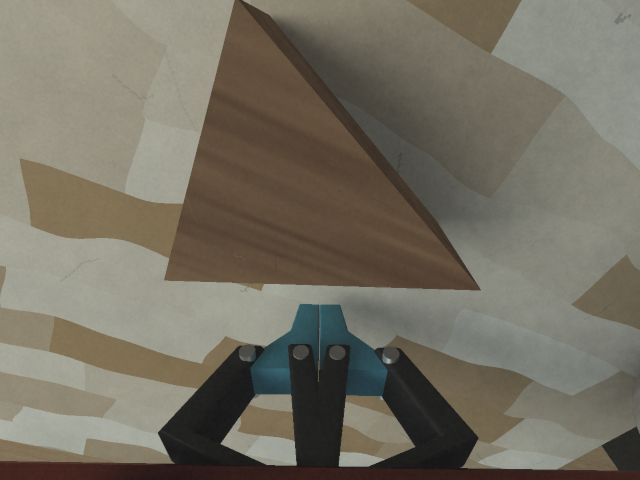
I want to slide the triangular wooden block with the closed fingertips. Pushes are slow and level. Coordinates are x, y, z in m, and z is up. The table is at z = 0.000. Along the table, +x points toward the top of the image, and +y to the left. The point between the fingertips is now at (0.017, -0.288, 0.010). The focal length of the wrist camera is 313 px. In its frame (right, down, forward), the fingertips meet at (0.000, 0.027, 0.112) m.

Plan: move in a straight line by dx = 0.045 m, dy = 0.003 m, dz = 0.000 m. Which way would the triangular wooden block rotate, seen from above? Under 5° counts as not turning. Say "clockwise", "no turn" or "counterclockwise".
no turn

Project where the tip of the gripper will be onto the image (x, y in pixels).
(309, 200)

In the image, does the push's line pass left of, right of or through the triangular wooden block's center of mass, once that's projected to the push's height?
Through it

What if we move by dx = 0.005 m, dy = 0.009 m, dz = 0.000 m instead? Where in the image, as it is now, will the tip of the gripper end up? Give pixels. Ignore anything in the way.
(292, 307)

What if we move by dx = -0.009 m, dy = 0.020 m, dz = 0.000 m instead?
(266, 334)
